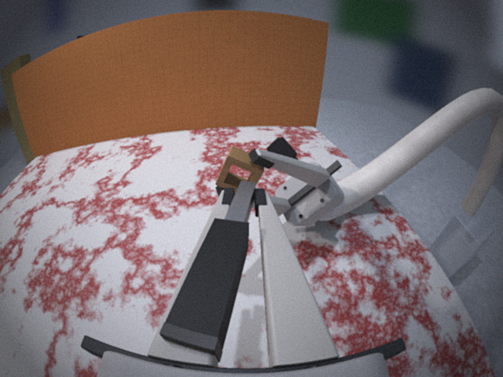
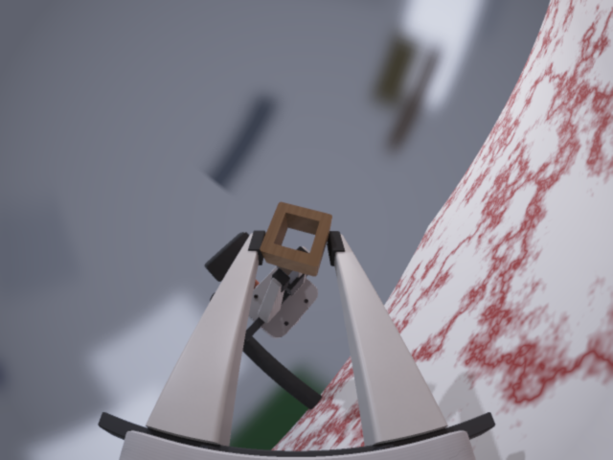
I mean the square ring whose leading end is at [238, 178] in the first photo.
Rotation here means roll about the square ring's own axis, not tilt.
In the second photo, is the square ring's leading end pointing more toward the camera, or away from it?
away
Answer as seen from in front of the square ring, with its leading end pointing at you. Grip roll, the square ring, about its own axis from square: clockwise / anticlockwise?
anticlockwise
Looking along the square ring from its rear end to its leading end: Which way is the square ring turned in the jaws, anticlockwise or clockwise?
clockwise
